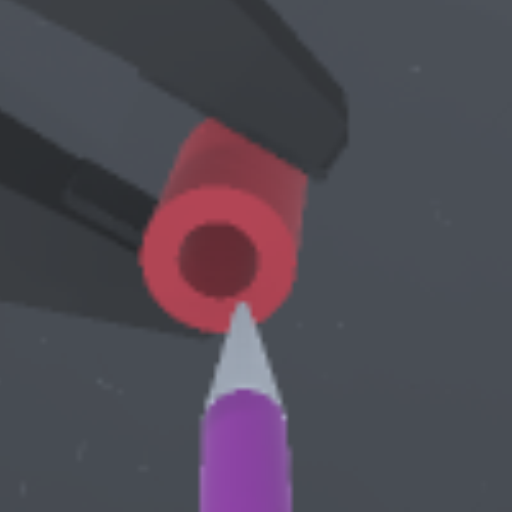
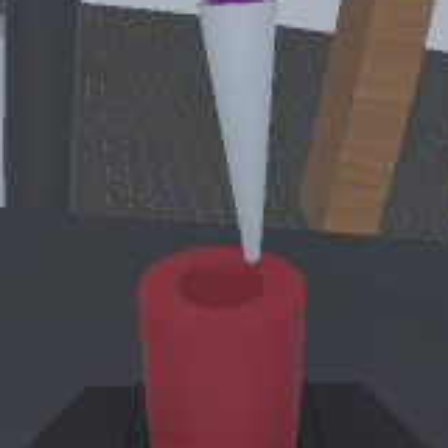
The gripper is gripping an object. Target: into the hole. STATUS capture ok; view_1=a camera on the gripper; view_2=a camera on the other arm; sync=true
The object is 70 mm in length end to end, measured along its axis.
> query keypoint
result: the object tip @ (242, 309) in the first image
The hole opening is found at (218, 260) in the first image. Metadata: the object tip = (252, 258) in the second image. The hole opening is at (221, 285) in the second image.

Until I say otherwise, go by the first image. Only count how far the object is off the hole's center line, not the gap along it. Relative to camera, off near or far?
Far

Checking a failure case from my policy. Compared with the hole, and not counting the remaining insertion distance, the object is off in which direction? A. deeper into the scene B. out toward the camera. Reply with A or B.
A

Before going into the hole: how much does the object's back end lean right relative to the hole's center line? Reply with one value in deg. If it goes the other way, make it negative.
5

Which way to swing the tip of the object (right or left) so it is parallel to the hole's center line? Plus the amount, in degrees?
5 degrees right

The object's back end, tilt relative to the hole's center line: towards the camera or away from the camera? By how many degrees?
1 degree towards

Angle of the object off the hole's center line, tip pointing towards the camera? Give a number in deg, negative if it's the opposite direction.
-1
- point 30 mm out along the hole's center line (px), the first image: (181, 395)
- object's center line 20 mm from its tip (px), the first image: (244, 399)
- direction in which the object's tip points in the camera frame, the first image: [0.05, -0.38, 0.92]
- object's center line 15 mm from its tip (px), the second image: (243, 104)
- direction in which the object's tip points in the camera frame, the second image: [0.08, 0.92, 0.40]
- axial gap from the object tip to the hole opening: 0.2 mm
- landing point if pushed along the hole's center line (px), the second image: (252, 260)
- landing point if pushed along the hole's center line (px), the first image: (242, 308)

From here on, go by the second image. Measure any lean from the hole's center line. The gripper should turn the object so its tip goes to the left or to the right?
So the tip goes to the left.
